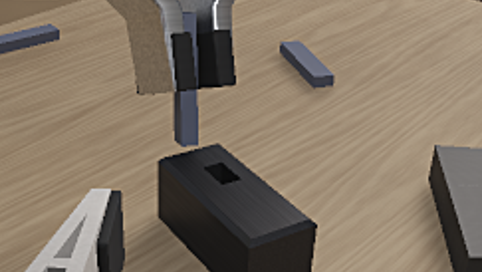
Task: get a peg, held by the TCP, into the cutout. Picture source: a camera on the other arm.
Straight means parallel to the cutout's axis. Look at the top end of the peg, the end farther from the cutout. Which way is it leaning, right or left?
Left
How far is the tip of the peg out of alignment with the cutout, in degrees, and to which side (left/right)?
3 degrees, right
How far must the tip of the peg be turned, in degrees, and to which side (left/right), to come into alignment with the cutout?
3 degrees, left
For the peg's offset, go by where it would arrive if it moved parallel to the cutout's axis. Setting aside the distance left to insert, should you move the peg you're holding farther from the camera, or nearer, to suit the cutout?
Nearer
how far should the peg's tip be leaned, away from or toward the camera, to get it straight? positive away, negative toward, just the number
+16°
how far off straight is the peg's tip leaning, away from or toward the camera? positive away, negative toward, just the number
-16°
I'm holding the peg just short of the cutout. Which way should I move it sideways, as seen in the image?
Right.
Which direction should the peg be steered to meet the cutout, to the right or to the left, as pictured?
It should be steered to the right.
